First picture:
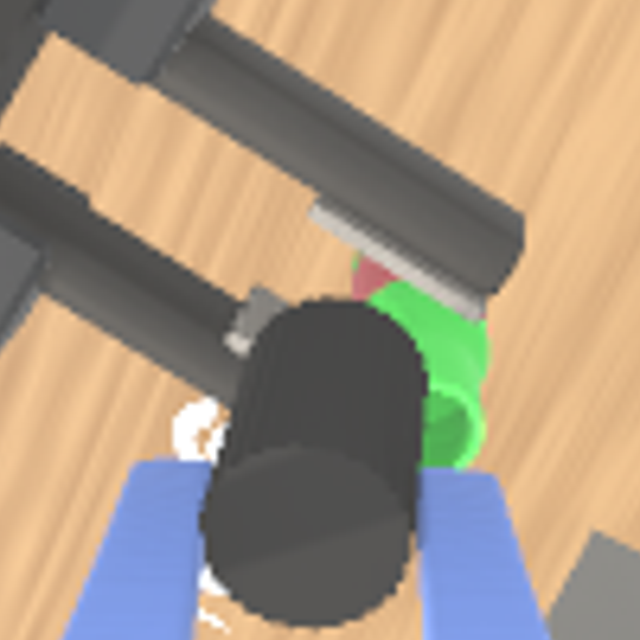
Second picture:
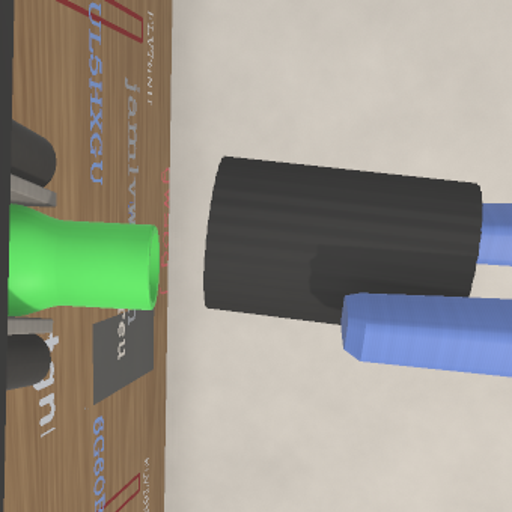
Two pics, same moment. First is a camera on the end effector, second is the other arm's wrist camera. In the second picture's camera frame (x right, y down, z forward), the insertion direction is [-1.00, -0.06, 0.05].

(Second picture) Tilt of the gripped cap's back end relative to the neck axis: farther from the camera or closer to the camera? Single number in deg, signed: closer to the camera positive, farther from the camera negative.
+3.3
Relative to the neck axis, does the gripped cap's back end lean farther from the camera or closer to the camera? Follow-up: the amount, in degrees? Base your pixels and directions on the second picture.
Closer, 3.3°
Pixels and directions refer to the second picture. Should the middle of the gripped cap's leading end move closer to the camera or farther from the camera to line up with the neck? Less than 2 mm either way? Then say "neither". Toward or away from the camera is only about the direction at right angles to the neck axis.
Farther
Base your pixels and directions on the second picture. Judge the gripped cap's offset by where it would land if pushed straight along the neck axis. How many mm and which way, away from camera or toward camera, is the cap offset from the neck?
11.4 mm toward the camera.
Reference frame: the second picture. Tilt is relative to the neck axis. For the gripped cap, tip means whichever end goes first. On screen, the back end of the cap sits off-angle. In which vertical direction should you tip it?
Up
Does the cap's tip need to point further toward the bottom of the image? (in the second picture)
Yes
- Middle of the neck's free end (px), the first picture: [428, 432]
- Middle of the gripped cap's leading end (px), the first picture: [335, 379]
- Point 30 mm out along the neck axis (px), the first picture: [444, 615]
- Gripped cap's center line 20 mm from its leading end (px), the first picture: [311, 503]
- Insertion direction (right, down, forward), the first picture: [0.01, -0.40, 0.92]
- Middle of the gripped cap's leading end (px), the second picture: [216, 233]
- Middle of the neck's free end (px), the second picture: [154, 268]
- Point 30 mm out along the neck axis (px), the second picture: [406, 280]
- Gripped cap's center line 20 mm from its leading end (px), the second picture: [410, 256]
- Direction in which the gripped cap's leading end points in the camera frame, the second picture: [-0.99, -0.14, 0.10]
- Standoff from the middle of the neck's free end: 7.9 mm
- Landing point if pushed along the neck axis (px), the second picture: [140, 230]
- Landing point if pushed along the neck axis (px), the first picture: [336, 341]
